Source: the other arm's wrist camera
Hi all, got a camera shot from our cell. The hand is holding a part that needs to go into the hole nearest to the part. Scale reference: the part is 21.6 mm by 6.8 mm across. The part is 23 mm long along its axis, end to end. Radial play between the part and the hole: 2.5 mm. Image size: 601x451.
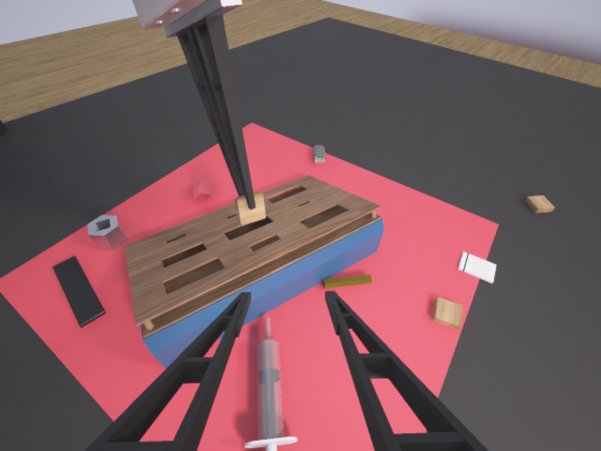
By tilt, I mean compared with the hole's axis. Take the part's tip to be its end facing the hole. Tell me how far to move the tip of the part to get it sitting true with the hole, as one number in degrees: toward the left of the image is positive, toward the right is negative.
-7.1°

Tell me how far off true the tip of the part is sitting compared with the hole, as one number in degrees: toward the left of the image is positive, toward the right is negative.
7.1°

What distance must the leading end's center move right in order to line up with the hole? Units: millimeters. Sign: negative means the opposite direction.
5

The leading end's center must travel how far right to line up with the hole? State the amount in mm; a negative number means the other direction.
5

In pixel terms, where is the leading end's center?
[252, 221]

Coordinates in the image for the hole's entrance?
[264, 242]

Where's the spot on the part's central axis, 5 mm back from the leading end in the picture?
[251, 215]

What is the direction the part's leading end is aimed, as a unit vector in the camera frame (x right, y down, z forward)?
[0.05, 0.88, 0.48]

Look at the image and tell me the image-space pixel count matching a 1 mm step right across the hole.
1.2

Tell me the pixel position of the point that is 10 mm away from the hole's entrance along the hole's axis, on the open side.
[262, 232]

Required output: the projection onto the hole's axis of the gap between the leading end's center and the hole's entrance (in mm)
24

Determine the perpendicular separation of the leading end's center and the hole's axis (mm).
6
